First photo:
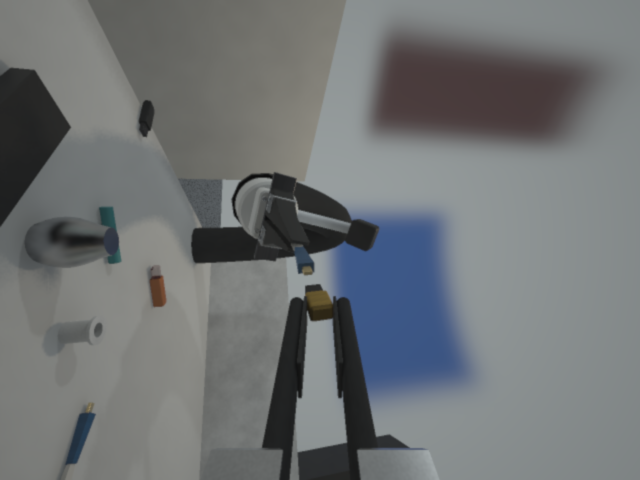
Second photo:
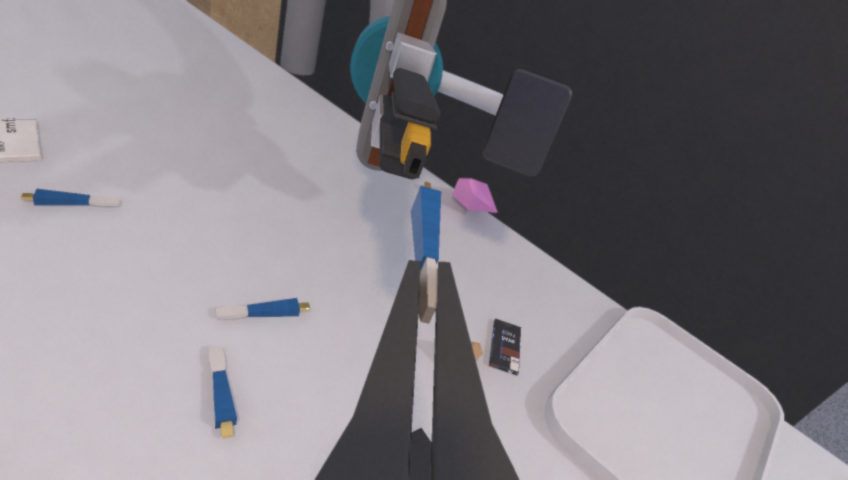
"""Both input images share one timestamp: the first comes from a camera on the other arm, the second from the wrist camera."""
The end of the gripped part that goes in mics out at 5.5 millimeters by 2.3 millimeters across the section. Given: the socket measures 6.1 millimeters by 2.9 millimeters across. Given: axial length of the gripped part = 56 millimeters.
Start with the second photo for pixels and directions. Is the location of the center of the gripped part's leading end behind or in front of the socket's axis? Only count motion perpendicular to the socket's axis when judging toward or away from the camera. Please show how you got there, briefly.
The second photo: tip at (425, 188), socket at (415, 166)
The first photo: tip at (308, 273), socket at (312, 289)
Let g be the gap along the axis, d the offset away from the second photo's camera, and s the offset to the right in the second photo
s ≈ 3.5 mm
In the second photo it looks 7.1 mm out along the axis: 0.5 g + 0.86 d - 0.02 s = 7.1
In the first photo it looks 0.8 mm across the axis (right is positive): -0.81 d + 0.59 s = 0.8
Solving: g = 11.7 mm, d = 1.6 mm
Final answer: behind

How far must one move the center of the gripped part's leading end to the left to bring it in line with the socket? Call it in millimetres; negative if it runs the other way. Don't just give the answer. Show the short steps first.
Tip at (425, 188), socket at (415, 166)
Gap along the axis ≈ 11.7 mm
Pushed straight in, it lands at (425, 170)
Its miss has a component of 10.1 px to the right
Scale that way ≈ 2.93 px/mm
Offset = 10.1 / 2.93 = 3.4 mm
Final answer: +3.4

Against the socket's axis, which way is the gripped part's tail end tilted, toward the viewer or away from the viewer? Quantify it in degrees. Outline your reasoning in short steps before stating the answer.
If it were straight, the gripped part would be seen about 33° from end-on
It's seen about 33° from end-on
Its tail end leans 33 - 33 = 0°
Final answer: 0°

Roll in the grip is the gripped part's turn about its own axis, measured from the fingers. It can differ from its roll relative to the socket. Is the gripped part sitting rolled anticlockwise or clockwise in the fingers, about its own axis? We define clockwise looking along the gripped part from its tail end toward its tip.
clockwise

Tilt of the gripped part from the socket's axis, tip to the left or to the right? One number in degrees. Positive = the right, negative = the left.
0

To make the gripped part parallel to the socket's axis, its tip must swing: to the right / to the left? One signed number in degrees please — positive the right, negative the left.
0
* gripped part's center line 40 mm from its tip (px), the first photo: (298, 248)
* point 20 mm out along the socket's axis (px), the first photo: (306, 273)
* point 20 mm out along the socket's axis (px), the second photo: (414, 198)
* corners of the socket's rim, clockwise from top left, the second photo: (413, 157), (421, 159), (416, 174), (408, 172)
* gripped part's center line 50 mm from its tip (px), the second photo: (428, 296)
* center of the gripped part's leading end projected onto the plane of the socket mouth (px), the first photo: (312, 283)

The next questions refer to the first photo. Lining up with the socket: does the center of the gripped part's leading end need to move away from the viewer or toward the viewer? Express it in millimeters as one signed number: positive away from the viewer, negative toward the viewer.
+3.7

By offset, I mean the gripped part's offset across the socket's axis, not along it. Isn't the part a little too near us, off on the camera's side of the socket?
Yes
